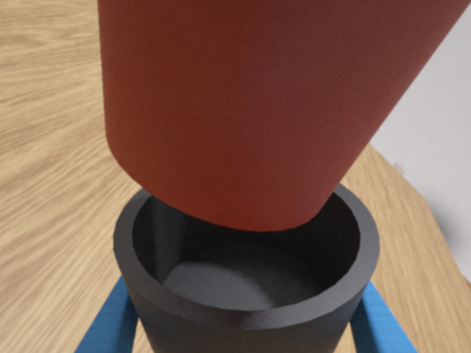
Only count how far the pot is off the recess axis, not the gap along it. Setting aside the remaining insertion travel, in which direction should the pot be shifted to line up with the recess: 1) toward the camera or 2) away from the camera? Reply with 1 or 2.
2
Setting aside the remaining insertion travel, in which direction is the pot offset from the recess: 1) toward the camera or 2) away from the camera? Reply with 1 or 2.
1
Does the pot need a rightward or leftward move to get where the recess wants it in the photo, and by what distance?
Rightward, 5.2 mm
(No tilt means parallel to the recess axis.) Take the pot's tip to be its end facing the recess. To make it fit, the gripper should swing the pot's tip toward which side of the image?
Right
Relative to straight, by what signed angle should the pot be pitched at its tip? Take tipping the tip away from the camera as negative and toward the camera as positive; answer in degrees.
+2°
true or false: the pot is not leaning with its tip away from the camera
false
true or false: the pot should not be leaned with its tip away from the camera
true
